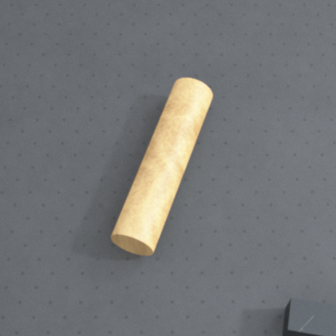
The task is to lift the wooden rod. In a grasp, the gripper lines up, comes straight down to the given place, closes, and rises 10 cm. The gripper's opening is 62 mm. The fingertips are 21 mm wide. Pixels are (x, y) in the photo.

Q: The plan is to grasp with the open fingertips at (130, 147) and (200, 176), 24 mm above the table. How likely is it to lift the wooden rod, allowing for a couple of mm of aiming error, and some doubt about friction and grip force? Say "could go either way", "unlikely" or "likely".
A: could go either way
